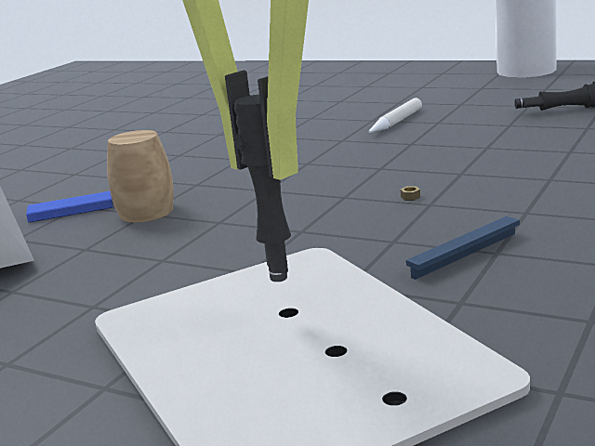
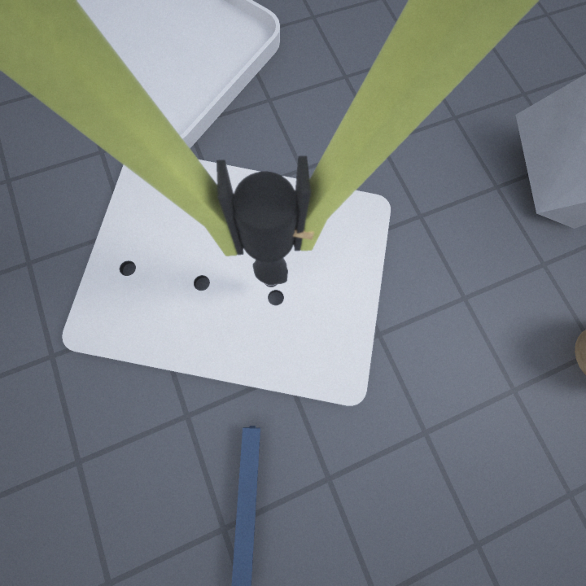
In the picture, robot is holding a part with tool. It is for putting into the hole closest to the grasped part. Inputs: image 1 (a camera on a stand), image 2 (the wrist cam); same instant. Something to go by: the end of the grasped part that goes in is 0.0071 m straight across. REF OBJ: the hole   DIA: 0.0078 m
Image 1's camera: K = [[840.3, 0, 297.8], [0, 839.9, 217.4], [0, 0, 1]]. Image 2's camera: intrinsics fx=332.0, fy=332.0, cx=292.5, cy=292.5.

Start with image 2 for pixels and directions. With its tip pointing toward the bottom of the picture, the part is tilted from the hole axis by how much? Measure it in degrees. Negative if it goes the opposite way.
0.0
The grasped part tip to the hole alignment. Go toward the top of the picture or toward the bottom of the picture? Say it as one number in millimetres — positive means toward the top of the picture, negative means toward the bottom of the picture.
-4.2
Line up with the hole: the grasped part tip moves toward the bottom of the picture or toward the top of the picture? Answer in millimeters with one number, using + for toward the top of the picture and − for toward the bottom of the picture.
-4.2
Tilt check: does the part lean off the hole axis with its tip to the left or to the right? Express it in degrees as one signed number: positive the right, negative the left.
0.0
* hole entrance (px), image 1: (288, 312)
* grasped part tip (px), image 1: (278, 278)
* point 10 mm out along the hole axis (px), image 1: (285, 291)
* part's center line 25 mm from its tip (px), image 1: (271, 221)
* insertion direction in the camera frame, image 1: [0.10, 0.93, 0.36]
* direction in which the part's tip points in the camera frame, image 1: [0.10, 0.93, 0.36]
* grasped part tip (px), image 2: (271, 280)
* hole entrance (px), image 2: (275, 297)
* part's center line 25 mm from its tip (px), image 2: (269, 262)
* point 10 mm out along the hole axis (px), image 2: (275, 293)
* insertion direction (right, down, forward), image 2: [-0.04, 0.24, 0.97]
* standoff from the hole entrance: 18.1 mm
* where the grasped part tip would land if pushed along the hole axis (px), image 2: (271, 289)
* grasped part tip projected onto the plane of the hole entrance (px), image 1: (283, 318)
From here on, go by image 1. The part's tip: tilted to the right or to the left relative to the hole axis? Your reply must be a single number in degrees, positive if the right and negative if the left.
0.0
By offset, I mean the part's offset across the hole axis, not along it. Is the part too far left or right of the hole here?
left
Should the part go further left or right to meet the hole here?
right
